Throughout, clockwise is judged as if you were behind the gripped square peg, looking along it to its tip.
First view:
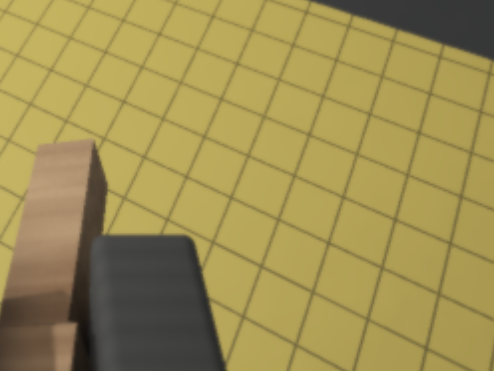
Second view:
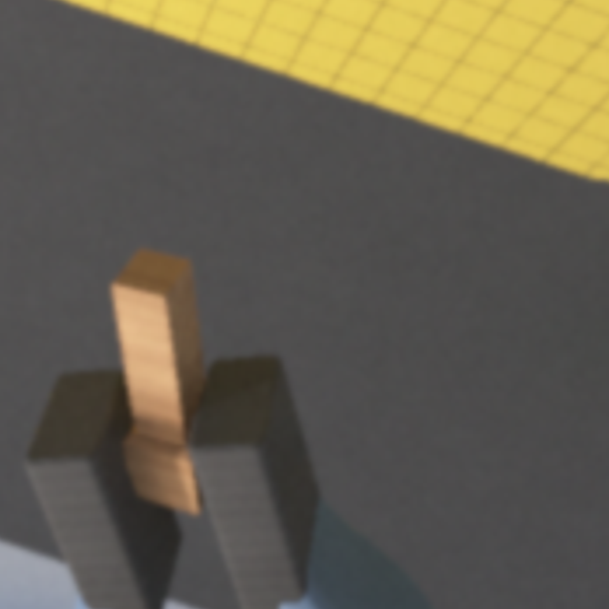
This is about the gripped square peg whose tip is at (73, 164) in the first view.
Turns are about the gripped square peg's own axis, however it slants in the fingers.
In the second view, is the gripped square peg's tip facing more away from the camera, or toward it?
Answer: Toward
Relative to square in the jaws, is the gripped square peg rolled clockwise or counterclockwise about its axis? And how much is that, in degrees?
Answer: 16.1° counterclockwise
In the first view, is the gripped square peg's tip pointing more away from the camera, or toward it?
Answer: Away
